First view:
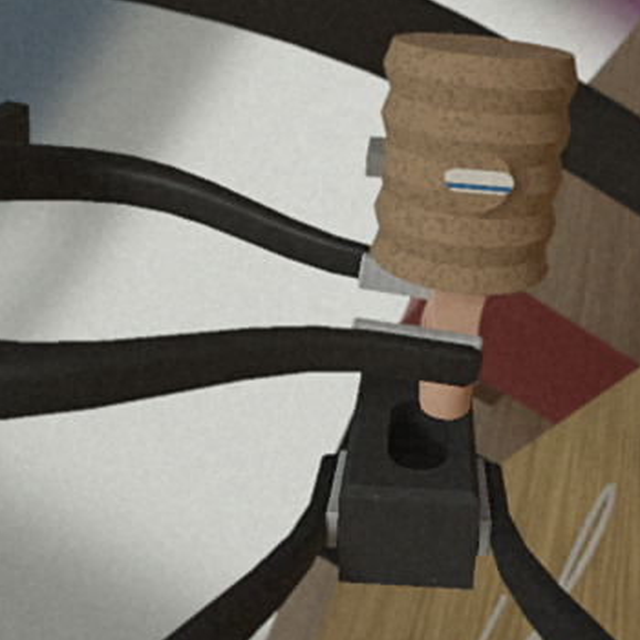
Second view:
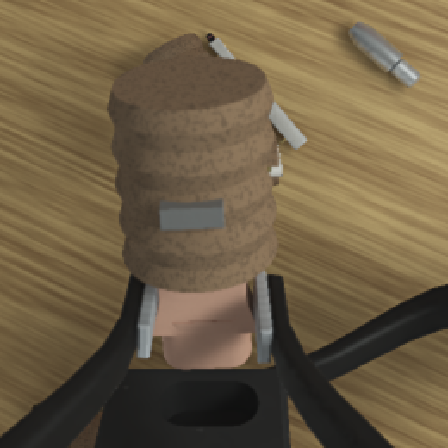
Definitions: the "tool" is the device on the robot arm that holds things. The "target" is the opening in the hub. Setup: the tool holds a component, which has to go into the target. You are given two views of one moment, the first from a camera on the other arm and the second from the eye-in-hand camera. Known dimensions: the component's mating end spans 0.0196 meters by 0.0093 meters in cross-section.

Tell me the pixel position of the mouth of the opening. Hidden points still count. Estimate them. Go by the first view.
(419, 432)
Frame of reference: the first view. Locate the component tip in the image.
(443, 390)
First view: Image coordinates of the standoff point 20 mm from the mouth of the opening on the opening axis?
(423, 342)
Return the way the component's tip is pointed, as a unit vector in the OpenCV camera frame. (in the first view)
[-0.09, 0.94, 0.33]
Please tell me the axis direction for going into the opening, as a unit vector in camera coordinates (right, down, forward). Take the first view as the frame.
[-0.04, 0.94, 0.35]
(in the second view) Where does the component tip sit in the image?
(207, 353)
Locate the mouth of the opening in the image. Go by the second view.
(208, 402)
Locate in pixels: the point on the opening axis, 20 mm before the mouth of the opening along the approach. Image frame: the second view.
(204, 330)
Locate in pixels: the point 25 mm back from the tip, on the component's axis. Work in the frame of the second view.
(201, 257)
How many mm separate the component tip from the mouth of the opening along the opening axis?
9.7 mm
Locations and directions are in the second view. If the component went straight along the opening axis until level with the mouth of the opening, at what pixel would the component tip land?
(209, 387)
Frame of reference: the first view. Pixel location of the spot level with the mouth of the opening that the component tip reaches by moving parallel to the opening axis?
(440, 433)
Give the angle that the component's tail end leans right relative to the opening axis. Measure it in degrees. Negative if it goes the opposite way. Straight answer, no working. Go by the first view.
3
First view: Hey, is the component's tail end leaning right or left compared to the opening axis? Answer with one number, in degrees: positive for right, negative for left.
3
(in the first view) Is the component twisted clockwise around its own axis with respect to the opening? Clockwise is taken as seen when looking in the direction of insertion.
no
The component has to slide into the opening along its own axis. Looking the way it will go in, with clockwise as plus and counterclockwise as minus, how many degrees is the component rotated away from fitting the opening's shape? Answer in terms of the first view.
-2°
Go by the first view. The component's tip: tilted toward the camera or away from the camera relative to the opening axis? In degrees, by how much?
1 degree toward
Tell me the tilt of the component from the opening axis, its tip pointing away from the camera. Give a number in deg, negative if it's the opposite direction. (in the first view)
-1
